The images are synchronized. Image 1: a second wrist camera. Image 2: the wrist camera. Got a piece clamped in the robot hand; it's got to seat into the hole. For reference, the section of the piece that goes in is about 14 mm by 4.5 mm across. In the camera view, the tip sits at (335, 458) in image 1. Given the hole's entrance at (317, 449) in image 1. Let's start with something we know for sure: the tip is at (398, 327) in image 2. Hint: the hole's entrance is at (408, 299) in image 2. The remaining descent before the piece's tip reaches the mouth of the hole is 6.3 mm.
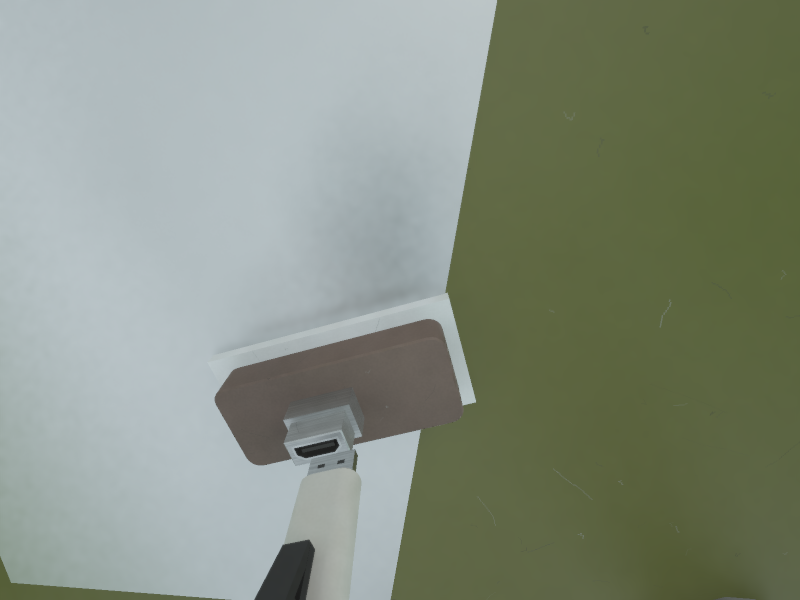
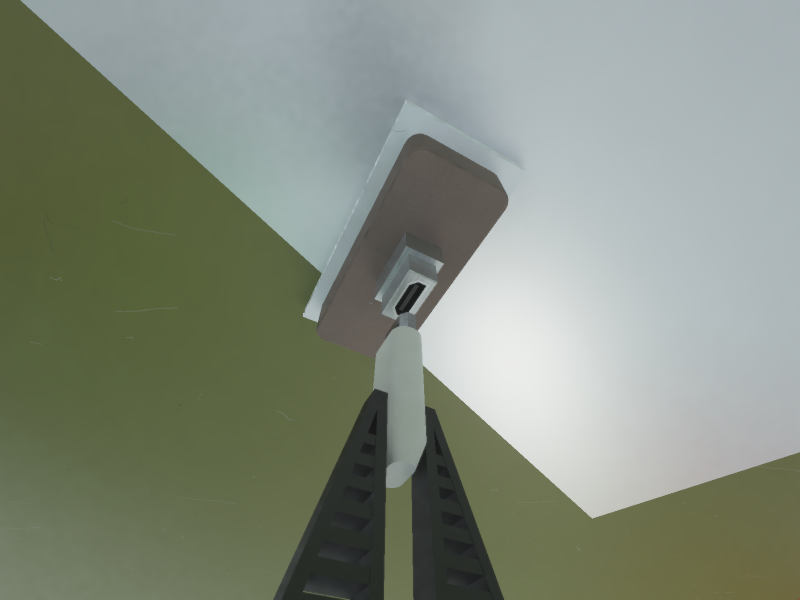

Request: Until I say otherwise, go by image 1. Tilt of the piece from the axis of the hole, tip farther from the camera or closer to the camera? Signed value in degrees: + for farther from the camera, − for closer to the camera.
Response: -1
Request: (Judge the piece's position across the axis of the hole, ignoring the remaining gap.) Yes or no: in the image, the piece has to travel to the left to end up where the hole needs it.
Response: Yes
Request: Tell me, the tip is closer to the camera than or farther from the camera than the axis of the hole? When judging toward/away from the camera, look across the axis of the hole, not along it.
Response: closer
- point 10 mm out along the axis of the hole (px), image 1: (311, 473)
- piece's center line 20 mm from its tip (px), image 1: (324, 515)
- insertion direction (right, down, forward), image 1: [0.00, -0.41, 0.91]
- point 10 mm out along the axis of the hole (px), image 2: (409, 318)
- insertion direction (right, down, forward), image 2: [0.00, -0.61, 0.79]
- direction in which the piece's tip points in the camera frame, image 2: [0.01, -0.60, 0.80]
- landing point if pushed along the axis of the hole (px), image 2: (398, 315)
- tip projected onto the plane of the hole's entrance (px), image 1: (338, 444)
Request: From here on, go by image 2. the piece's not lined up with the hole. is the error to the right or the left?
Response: to the left
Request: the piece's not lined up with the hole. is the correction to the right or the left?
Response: to the right
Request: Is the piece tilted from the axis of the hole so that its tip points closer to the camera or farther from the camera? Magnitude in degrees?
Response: 1° farther
